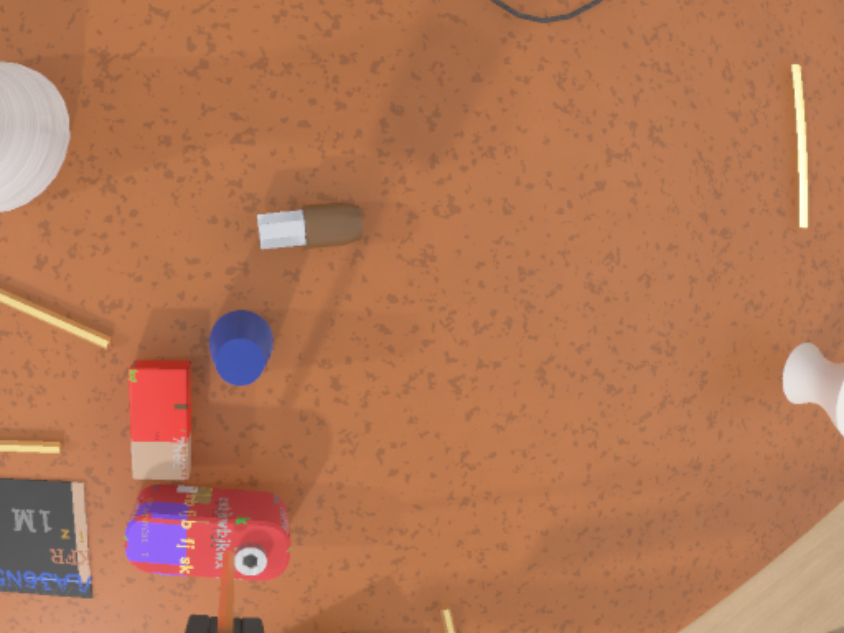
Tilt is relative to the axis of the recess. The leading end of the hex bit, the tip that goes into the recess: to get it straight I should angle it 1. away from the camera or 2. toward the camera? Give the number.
2

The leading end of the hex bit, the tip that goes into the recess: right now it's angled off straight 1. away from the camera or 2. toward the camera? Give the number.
1

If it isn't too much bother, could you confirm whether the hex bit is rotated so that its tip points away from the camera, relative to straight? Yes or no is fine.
Yes

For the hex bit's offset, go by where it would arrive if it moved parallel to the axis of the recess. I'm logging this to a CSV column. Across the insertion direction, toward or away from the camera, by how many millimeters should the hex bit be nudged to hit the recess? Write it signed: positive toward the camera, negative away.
-3.3

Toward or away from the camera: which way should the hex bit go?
Away from the camera

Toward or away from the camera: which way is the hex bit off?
Toward the camera

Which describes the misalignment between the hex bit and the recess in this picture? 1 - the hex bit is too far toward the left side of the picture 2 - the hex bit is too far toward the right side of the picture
1
